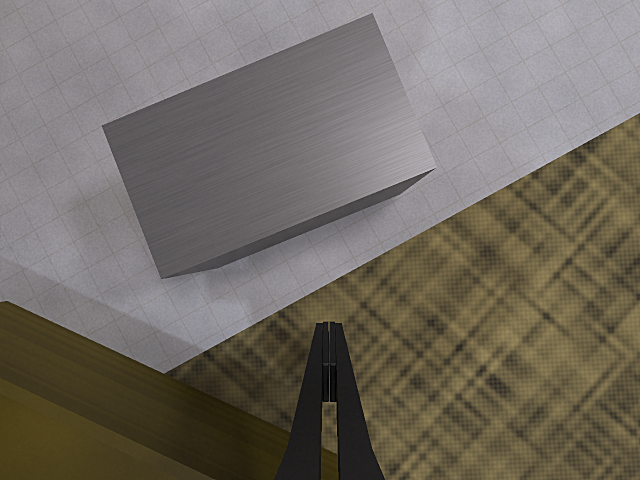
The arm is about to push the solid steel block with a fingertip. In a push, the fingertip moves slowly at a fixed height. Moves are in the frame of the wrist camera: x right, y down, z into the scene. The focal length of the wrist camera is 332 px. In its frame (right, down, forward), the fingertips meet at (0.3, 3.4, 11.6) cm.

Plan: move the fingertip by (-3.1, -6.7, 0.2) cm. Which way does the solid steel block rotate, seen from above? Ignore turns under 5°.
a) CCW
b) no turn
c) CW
c

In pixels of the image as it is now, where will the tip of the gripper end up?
(243, 149)

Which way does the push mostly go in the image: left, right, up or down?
up
